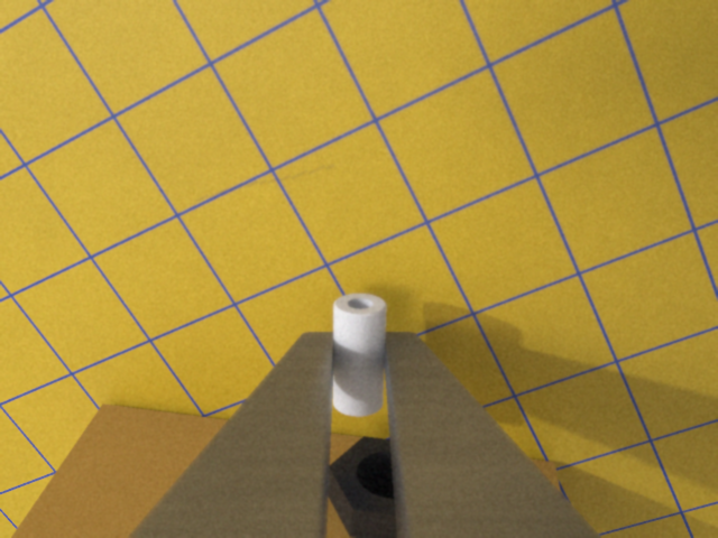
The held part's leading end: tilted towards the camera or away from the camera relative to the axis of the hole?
Towards
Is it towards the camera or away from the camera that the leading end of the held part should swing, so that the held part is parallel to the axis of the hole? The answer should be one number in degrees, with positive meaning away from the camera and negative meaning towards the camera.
+4
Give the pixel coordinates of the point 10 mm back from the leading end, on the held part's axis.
[359, 350]
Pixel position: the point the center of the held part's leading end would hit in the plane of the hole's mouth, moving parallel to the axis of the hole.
[353, 449]
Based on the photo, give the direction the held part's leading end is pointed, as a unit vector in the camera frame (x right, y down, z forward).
[-0.02, 0.93, 0.38]
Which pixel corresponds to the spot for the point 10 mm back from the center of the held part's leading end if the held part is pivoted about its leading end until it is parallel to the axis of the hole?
[362, 353]
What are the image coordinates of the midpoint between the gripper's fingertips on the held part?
[359, 342]
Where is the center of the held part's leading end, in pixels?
[358, 402]
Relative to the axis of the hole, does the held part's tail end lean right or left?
Left
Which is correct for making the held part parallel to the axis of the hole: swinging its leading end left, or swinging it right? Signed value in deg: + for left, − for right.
+4
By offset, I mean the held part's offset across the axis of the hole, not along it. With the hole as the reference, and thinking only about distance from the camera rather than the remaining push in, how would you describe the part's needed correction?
Closer to the camera
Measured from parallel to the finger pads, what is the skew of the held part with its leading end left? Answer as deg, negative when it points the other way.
+1
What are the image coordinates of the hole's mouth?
[389, 474]
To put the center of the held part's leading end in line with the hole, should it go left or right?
Right
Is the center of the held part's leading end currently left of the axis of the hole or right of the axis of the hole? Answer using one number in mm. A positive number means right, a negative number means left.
-6.6
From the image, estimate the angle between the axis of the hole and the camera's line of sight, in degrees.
48
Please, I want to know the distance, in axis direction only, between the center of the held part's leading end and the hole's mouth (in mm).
10.4
